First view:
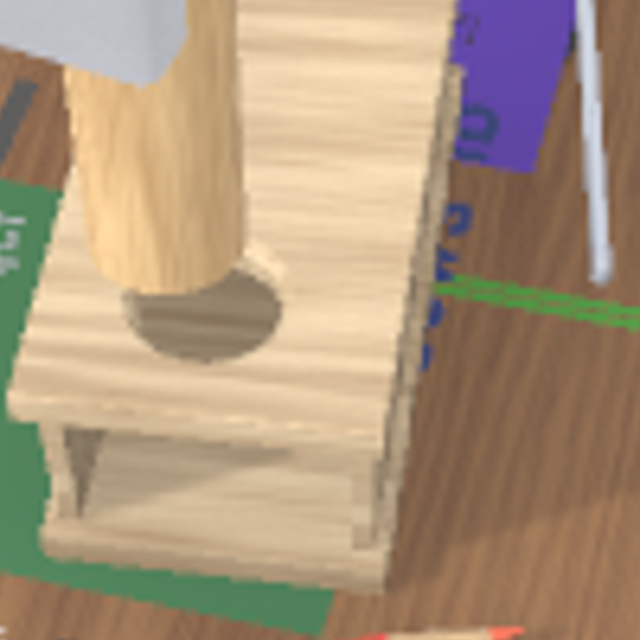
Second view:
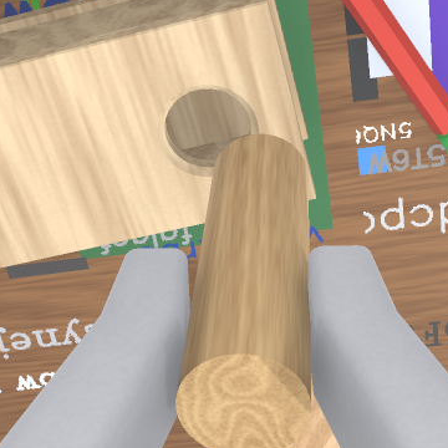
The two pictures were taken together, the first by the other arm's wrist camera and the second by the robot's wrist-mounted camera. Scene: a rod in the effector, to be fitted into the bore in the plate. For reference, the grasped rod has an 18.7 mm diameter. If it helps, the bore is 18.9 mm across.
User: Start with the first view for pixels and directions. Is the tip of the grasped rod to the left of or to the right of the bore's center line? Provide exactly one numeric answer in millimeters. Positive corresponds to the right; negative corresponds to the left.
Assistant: -4.3
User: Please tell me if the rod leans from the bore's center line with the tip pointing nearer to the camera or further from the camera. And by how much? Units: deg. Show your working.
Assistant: If it were straight, the rod would be seen about 43° from end-on
It's seen about 46° from end-on
Its tail end leans 46 - 43 = 3° further from the camera, so its tip points nearer to the camera
So: 3° nearer
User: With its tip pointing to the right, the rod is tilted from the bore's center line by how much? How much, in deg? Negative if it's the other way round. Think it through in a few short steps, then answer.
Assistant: Tip at (166, 237)
20 mm back along its center line: (154, 104)
If it were straight, that would be at (150, 110)
The difference has a component of 4.8 px to the right
At about 9.18 px/mm, that's 4.8 / 9.18 = 0.5 mm
Its tail end leans asin(0.5 / 20) = 1° that way, so its tip points to the left
So: -1
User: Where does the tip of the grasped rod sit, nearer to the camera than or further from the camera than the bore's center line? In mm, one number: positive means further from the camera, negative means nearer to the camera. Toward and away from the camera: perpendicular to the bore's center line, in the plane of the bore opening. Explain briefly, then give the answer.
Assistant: The first view: tip at (166, 237), bore at (209, 296)
The second view: tip at (260, 176), bore at (207, 132)
Let g be the gap along the axis, d the offset away from the first view's camera, and s the offset to the right in the first view
s ≈ -4.3 mm
In the first view it looks 7.3 mm out along the axis: 0.66 g + 0.75 d + 0.01 s = 7.3
In the second view it looks 11.0 mm across the axis (right is positive): -0.83 d - 0.56 s = 11.0
Solving: g = 22.9 mm, d = -10.4 mm
So: -10.4
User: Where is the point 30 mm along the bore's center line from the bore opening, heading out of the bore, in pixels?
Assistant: (190, 126)
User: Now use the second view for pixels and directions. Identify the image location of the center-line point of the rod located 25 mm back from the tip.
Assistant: (255, 244)
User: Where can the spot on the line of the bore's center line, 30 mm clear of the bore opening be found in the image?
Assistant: (203, 200)
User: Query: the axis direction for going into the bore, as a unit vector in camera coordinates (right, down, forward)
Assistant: [0.00, -0.51, 0.86]
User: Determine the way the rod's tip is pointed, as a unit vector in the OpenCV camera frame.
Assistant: [0.06, -0.51, 0.86]
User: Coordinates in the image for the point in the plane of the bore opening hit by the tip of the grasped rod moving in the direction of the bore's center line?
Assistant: (258, 126)
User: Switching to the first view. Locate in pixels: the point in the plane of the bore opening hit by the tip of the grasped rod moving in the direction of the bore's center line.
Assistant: (182, 361)
